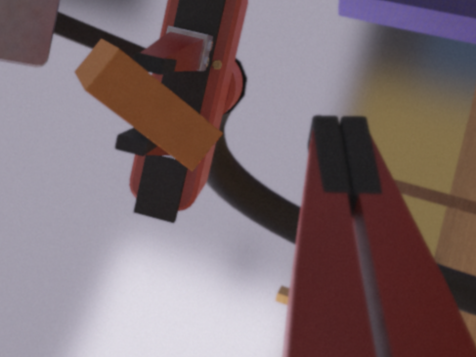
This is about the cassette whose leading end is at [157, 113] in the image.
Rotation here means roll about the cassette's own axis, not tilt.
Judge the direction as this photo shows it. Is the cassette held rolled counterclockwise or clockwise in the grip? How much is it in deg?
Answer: 27 degrees clockwise
